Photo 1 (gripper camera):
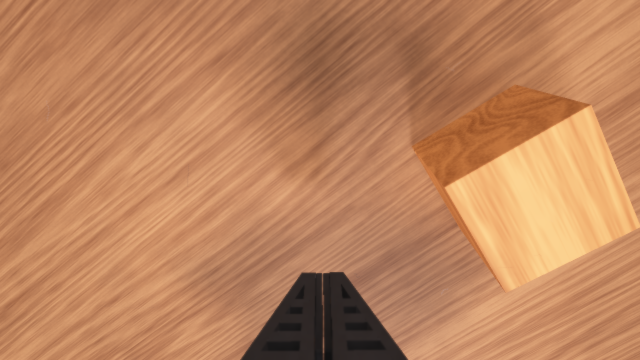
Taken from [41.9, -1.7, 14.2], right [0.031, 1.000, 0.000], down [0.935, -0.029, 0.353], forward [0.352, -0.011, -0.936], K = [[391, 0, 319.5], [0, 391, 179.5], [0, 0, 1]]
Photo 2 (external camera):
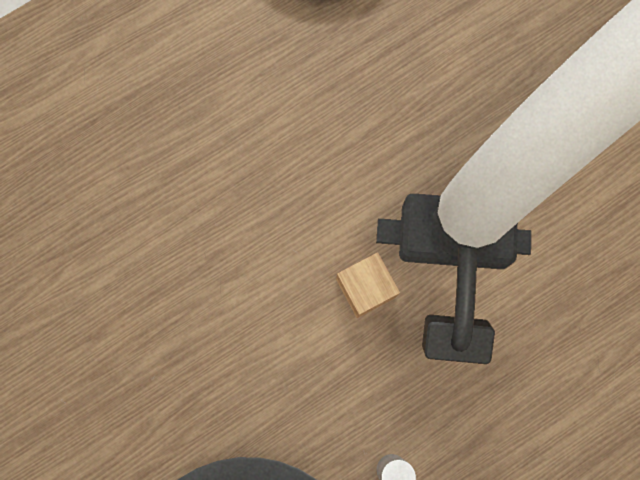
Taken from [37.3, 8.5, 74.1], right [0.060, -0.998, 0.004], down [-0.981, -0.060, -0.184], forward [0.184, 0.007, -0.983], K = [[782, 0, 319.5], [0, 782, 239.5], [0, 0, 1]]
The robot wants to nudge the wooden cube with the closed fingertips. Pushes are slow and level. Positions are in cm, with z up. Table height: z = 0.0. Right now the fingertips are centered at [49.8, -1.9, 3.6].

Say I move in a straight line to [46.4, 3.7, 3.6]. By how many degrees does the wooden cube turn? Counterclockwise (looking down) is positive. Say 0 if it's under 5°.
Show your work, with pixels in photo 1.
The push goes from [322, 291] to [512, 190].
In photo 1, it goes mostly right.
The center of mass is at [510, 181]. Projected to the push's height, it's at [534, 199].
The push's line passes above the center of mass.
Pushing right, above the center of mass, turns it clockwise.
Answer: -32

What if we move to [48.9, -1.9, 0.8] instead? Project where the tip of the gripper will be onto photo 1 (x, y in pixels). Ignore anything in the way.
[321, 226]

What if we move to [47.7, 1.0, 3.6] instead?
[414, 232]
